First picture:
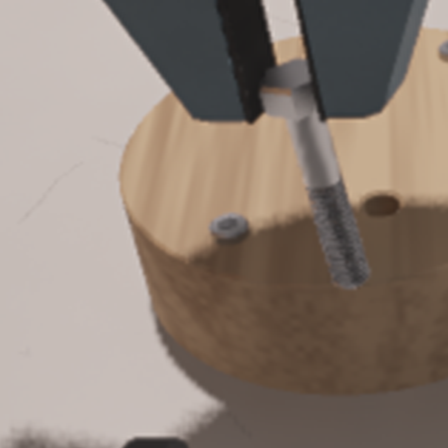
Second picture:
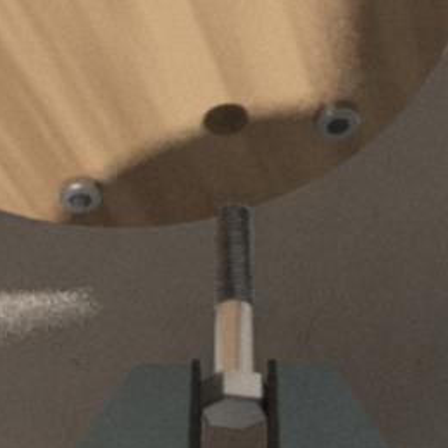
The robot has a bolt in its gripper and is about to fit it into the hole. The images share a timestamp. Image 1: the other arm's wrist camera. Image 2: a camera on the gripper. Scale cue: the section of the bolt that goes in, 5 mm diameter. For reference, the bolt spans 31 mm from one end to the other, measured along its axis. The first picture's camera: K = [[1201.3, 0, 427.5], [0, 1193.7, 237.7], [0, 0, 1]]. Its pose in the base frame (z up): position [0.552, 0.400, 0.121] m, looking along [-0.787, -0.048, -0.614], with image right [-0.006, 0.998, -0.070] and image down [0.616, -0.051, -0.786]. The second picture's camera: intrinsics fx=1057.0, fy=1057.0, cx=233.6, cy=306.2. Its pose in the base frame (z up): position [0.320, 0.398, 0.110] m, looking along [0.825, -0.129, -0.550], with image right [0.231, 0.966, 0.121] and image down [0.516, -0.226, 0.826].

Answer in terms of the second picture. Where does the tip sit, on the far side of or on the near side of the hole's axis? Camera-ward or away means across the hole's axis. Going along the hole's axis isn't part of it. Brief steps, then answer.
The second picture: tip at [234, 212], hole at [226, 122]
The first picture: tip at [351, 277], hole at [381, 203]
Let g be the gap along the axis, d the offset away from the second picture's camera, and s the offset to the right in the second picture
s ≈ -0.9 mm
In the second picture it looks 12.0 mm out along the axis: 0.73 g + 0.68 d = 12.0
In the first picture it looks -9.3 mm out along the axis: 0.81 g - 0.57 d - 0.14 s = -9.3
Solving: g = 0.4 mm, d = 17.2 mm
Answer: Far side
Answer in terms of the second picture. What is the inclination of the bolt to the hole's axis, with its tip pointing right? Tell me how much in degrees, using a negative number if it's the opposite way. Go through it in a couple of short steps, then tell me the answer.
Tip at [234, 212]
30 mm back along its center line: [234, 408]
If it were straight, that would be at [264, 407]
The difference has a component of 29.9 px left
At about 8.34 px/mm, that's 29.9 / 8.34 = 3.6 mm
Its back end leans asin(3.6 / 30) = 7° that way, so its tip points right
Answer: 7
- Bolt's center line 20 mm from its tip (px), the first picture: [315, 150]
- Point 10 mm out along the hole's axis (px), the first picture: [374, 144]
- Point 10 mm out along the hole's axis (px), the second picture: [236, 185]
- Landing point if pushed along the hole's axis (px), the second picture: [233, 210]
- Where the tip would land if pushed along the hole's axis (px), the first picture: [352, 280]
